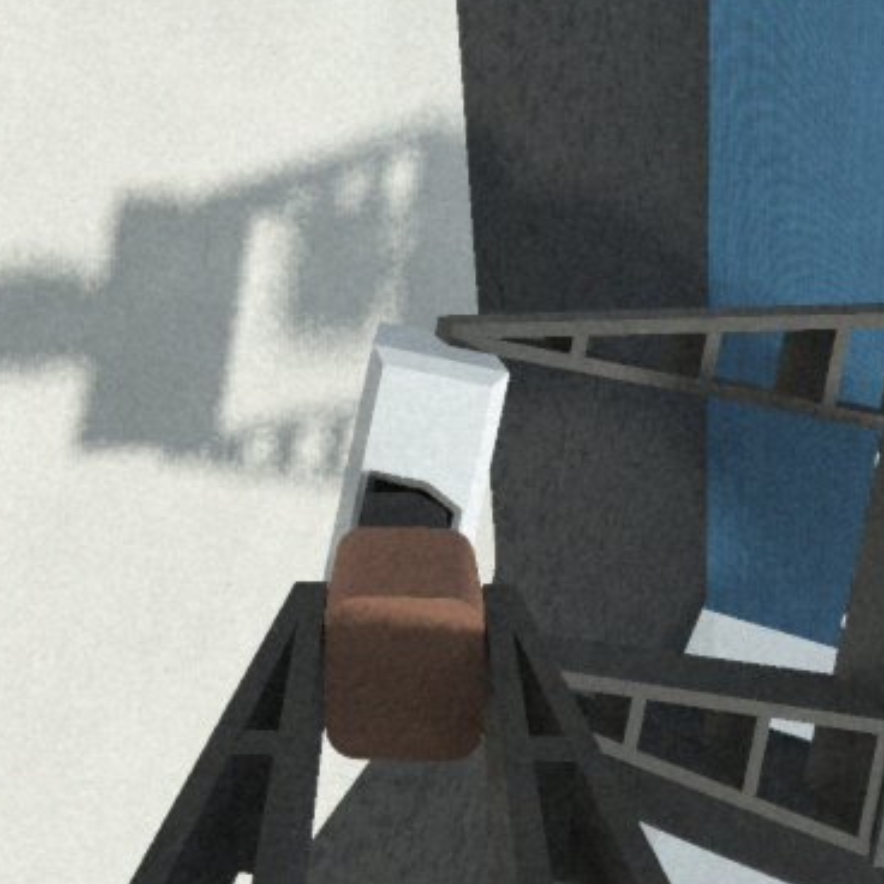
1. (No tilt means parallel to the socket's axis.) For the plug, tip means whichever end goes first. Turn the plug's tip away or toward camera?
away
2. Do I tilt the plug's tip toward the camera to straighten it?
No.
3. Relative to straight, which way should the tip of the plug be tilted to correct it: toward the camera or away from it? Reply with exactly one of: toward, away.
away
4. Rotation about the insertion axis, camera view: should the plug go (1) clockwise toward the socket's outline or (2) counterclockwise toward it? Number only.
1
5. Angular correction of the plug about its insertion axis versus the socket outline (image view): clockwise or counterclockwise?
clockwise
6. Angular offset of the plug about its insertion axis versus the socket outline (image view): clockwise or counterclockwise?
counterclockwise
